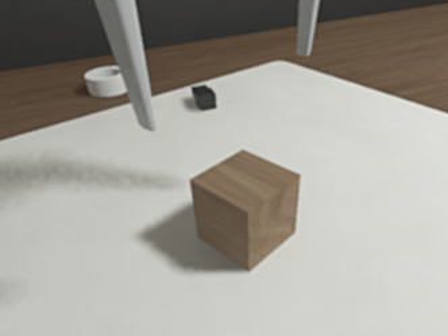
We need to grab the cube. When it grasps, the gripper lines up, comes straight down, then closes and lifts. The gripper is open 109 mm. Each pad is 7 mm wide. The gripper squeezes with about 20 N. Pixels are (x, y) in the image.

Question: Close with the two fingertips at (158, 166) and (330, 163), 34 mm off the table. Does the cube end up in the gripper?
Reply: No.
